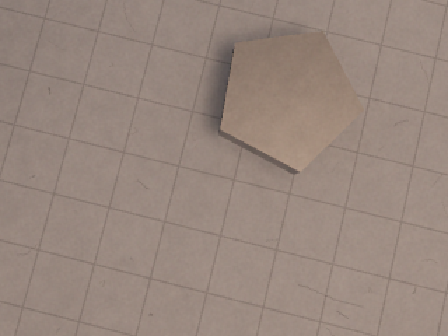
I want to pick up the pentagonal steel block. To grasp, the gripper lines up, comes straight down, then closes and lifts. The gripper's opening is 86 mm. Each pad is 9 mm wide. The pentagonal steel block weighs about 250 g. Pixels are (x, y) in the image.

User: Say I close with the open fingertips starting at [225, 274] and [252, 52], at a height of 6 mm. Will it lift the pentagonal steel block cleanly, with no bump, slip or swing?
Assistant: No
